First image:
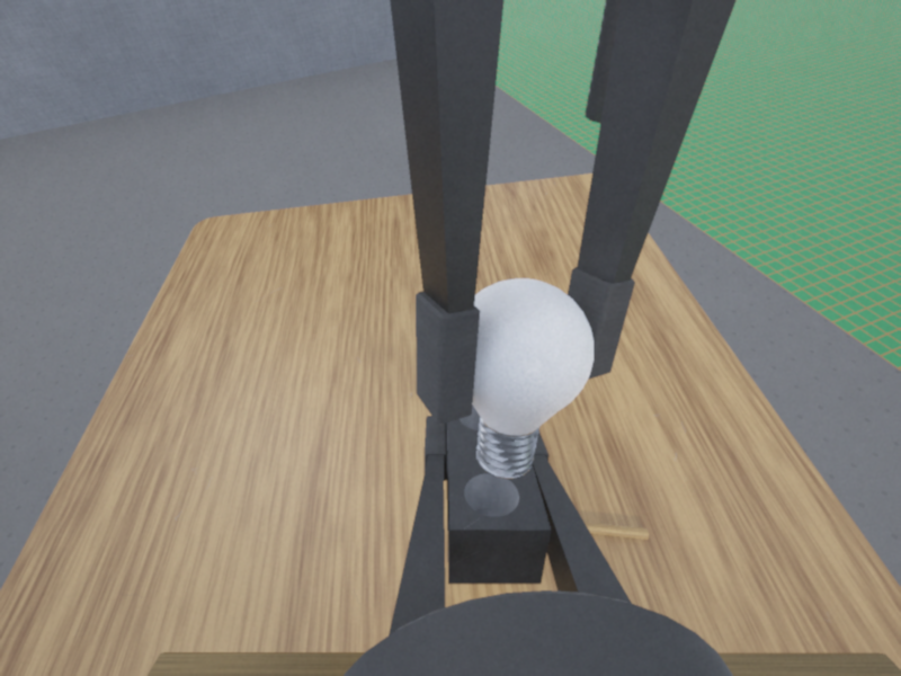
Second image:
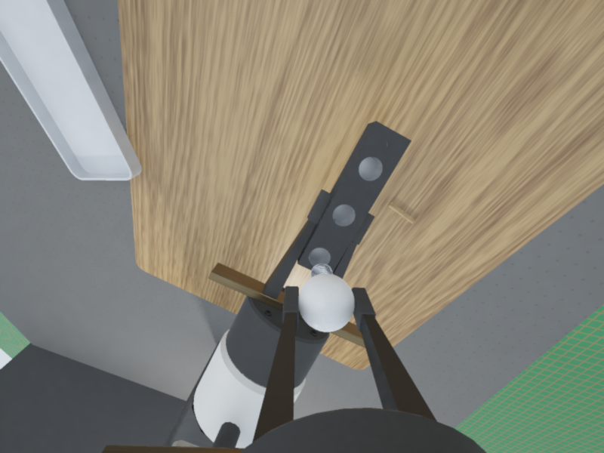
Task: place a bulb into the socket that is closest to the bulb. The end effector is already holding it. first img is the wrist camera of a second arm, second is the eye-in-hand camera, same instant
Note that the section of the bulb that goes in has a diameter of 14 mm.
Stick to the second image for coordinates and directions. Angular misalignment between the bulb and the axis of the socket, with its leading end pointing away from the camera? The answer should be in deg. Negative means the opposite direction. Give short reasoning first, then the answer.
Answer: Leading end at (321, 272)
30 mm back along its center line: (325, 300)
If it were straight, that would be at (326, 297)
The difference has a component of 2.3 px farther from the camera
At about 1.66 px/mm, that's 2.3 / 1.66 = 1.4 mm
Its tail end leans asin(1.4 / 30) = 3° that way, so its leading end points closer to the camera
So: -3
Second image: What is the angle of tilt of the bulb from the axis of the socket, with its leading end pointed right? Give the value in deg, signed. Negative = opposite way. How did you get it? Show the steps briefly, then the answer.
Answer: Leading end at (321, 272)
30 mm back along its center line: (325, 300)
If it were straight, that would be at (326, 297)
The difference has a component of 0.7 px left
At about 1.89 px/mm, that's 0.7 / 1.89 = 0.4 mm
Its tail end leans asin(0.4 / 30) = 1° that way, so its leading end points right
So: 1
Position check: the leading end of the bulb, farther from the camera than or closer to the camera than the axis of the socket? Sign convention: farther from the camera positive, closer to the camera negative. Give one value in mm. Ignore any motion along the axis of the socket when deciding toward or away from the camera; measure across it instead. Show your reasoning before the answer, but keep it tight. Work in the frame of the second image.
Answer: The second image: leading end at (321, 272), socket at (319, 257)
The first image: leading end at (504, 458), socket at (491, 493)
Let g be the gap along the axis, d the offset away from the second image's camera, and s the offset to the right in the second image
s ≈ -0.4 mm
In the second image it looks 9.3 mm out along the axis: 0.4 g + 0.92 d = 9.3
In the first image it looks 8.5 mm out along the axis: 0.68 g - 0.49 d + 0.54 s = 8.5
Solving: g = 15.3 mm, d = 3.5 mm
So: 3.5
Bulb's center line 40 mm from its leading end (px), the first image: (524, 312)
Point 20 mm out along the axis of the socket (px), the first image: (496, 435)
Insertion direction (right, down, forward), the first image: [-0.01, 0.90, 0.44]
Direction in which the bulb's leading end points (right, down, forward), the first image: [-0.03, 0.88, 0.48]
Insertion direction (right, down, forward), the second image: [0.01, -0.28, 0.96]
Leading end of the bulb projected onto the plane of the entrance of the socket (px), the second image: (319, 262)
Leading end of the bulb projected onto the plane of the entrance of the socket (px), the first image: (499, 502)
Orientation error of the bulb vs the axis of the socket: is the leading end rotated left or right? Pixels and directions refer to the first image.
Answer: Left
